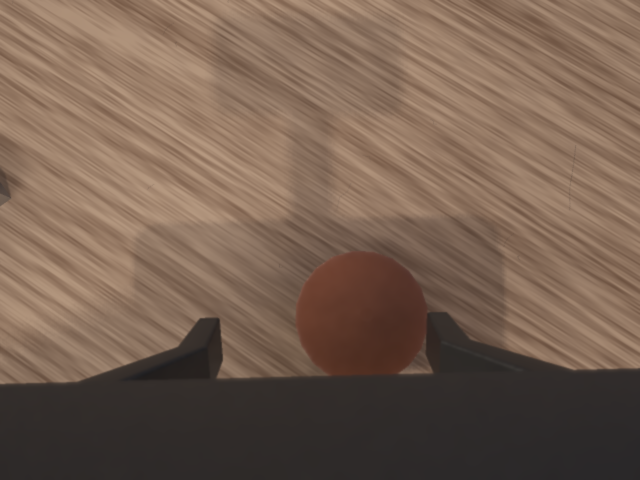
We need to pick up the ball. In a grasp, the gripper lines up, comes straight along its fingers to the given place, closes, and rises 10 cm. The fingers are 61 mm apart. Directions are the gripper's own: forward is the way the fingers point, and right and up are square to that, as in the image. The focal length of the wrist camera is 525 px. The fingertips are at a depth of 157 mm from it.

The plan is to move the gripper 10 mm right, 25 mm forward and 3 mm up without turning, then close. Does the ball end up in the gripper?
Yes.

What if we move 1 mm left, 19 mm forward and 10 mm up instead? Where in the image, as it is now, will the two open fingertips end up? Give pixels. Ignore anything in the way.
(225, 286) and (411, 282)

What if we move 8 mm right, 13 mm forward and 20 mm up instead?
(249, 261) and (444, 256)

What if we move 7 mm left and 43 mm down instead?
(210, 464) and (400, 459)

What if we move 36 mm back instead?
(193, 410) and (457, 404)

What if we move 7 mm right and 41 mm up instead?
(235, 205) and (455, 199)

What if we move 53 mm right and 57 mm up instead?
(401, 143) and (628, 137)

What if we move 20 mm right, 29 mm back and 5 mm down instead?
(281, 407) and (527, 401)
